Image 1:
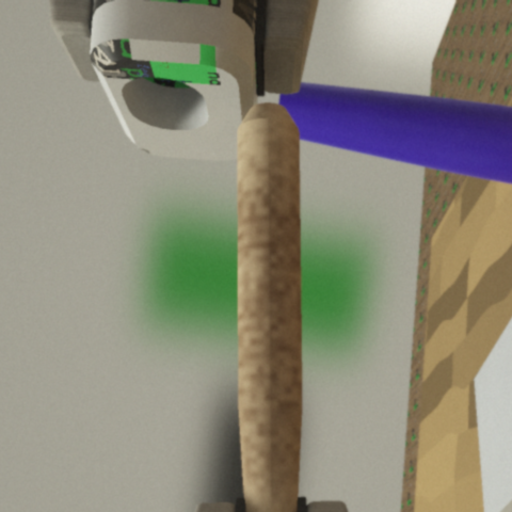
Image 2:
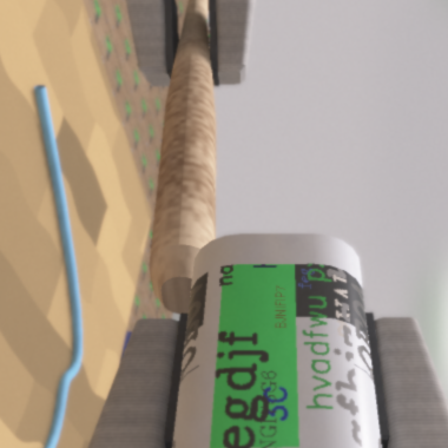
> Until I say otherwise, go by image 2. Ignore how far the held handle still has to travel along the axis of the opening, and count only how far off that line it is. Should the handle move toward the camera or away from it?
toward
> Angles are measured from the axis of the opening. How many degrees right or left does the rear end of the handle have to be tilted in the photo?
3.3° right.
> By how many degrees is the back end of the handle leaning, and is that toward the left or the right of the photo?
3.3°, toward the left.
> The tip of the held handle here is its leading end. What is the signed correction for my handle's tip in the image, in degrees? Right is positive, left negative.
-3.3°
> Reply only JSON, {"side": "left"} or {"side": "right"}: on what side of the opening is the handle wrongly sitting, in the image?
{"side": "left"}
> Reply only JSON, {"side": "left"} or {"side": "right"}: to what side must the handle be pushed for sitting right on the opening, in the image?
{"side": "right"}
